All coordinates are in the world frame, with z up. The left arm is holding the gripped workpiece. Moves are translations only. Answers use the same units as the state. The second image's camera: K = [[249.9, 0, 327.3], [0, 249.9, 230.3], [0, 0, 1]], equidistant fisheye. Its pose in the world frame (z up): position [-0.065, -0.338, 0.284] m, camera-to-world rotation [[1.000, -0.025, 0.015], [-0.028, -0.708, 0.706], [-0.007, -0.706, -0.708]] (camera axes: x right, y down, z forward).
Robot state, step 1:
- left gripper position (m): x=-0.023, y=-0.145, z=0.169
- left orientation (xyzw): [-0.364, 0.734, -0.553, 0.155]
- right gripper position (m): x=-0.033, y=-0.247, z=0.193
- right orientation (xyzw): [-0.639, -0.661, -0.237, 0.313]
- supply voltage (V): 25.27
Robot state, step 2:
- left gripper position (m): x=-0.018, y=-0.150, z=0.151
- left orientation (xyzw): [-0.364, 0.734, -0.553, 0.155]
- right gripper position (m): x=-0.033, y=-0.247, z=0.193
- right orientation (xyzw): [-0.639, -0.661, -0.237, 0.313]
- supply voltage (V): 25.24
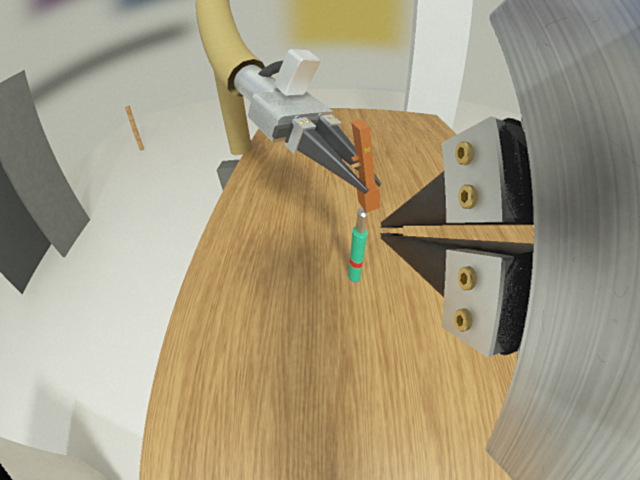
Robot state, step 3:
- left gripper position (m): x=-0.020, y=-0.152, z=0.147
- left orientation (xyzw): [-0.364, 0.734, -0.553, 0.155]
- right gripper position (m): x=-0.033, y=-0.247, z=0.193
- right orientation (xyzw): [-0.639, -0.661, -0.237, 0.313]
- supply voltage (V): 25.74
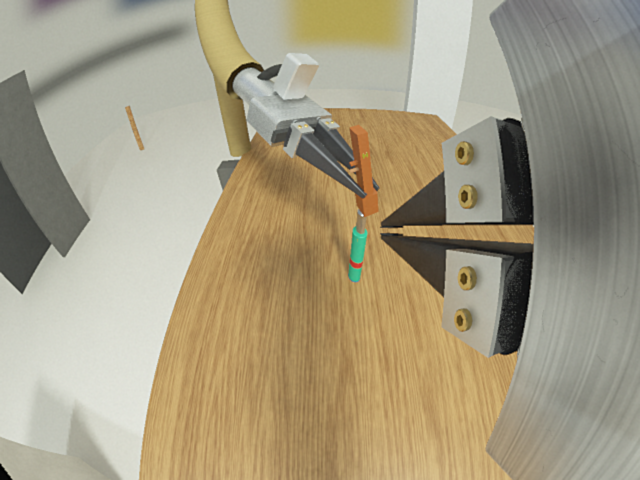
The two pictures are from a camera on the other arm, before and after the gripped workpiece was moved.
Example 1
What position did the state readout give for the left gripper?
x=-0.020, y=-0.152, z=0.147

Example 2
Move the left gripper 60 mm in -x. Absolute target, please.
x=-0.080, y=-0.152, z=0.147
